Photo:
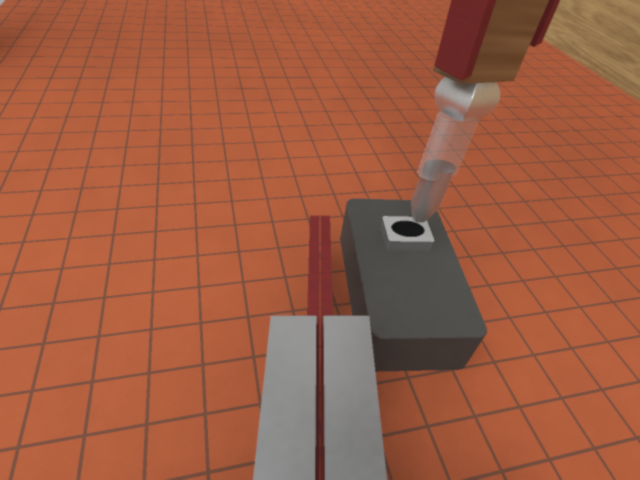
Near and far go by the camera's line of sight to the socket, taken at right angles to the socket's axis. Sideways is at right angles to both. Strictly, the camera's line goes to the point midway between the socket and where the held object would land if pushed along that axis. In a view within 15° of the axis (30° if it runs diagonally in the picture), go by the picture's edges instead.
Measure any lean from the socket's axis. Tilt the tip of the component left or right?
Right
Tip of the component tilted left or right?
Left
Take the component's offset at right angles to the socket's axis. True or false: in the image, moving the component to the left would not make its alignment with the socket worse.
True
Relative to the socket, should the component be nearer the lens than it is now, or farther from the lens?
Farther
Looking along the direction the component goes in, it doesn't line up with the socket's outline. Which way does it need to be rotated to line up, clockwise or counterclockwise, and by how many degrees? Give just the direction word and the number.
clockwise 31.5
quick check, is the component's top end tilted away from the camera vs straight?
yes
